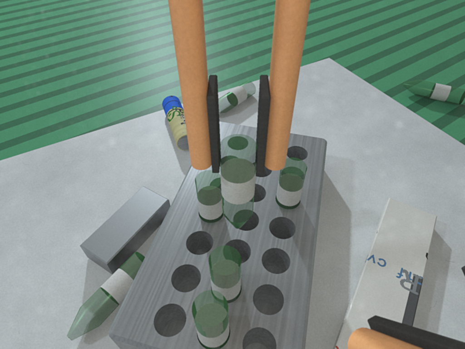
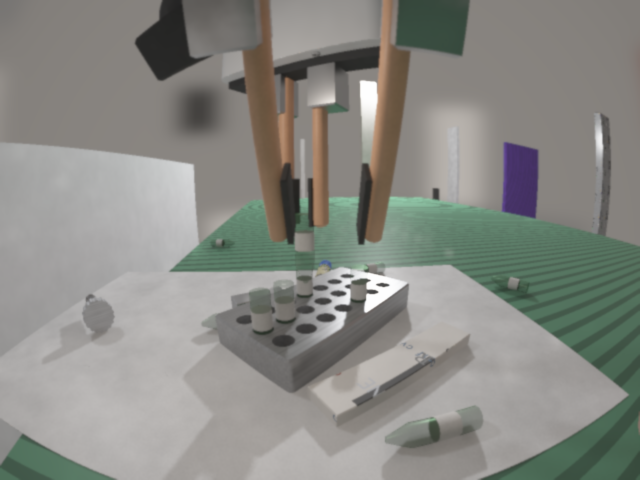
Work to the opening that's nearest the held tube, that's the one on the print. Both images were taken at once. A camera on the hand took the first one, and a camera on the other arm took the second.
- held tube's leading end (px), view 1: (237, 225)
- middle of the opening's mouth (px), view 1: (236, 251)
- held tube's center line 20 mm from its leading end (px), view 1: (237, 195)
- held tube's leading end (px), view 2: (305, 282)
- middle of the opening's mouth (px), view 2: (305, 309)
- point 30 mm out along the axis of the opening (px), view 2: (304, 267)
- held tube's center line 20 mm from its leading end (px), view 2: (304, 253)
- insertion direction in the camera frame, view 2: [0.01, 0.97, 0.23]
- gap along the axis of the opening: 19.5 mm
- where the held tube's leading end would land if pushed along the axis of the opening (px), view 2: (306, 309)
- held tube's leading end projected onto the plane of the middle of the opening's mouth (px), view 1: (237, 249)
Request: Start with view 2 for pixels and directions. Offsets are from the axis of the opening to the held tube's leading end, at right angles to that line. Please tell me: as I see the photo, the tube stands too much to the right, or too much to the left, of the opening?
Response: Too much to the right
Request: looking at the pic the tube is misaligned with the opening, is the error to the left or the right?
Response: to the right
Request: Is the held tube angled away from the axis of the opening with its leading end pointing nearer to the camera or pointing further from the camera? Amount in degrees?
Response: 0 deg
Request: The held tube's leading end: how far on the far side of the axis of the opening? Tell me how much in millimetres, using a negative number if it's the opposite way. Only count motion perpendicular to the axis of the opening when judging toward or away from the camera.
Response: 0.8
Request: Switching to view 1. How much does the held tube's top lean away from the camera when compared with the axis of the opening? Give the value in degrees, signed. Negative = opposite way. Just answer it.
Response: 0
